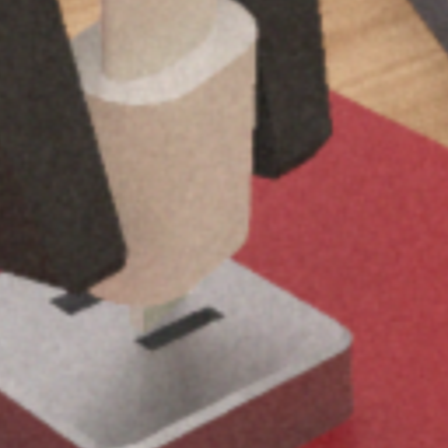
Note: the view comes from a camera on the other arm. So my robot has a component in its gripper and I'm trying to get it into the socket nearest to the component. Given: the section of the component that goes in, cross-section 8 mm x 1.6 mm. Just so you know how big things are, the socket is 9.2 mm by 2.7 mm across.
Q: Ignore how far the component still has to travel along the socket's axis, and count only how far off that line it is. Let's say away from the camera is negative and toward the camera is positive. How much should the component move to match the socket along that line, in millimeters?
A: +2.0 mm
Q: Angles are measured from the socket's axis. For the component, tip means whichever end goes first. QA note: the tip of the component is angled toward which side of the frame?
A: Left
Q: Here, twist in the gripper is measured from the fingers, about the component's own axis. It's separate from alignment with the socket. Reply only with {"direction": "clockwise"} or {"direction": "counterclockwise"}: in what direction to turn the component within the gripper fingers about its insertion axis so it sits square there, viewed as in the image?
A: {"direction": "clockwise"}
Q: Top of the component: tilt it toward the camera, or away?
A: Away
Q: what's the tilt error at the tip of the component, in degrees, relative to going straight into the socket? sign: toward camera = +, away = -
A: -10°
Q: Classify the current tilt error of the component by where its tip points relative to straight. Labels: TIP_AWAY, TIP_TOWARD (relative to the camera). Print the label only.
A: TIP_AWAY
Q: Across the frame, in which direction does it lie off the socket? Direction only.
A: left
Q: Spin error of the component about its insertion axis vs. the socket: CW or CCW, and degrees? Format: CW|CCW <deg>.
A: CCW 14
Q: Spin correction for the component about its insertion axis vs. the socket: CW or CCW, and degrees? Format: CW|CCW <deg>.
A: CW 14
